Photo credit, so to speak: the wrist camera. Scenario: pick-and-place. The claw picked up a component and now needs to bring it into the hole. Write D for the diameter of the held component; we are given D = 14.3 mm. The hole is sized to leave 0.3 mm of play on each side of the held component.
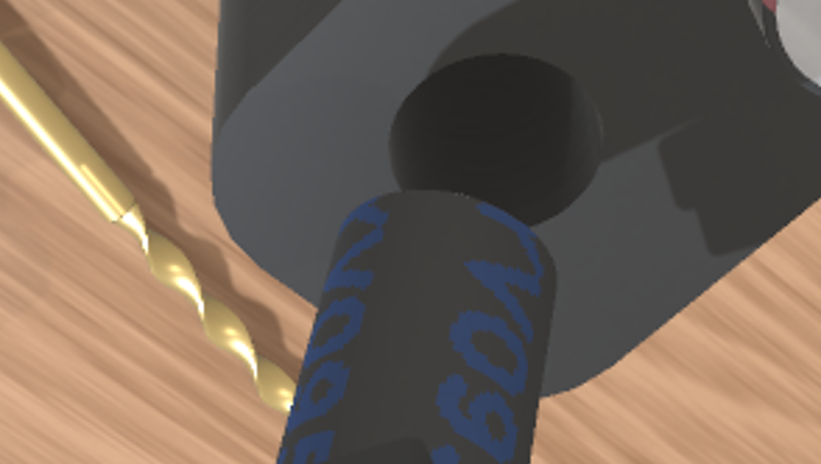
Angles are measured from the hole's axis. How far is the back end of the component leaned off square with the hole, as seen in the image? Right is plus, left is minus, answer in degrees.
-16°

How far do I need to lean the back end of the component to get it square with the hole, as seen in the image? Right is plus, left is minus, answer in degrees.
16°

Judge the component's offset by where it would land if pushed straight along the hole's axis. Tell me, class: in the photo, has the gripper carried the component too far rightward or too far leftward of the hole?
It has carried it too far leftward.

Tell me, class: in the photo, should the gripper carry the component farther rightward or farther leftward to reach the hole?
It should carry it farther rightward.

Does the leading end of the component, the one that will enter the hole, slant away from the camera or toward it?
toward

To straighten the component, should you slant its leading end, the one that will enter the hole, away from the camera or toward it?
away

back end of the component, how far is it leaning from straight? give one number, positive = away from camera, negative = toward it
+12°
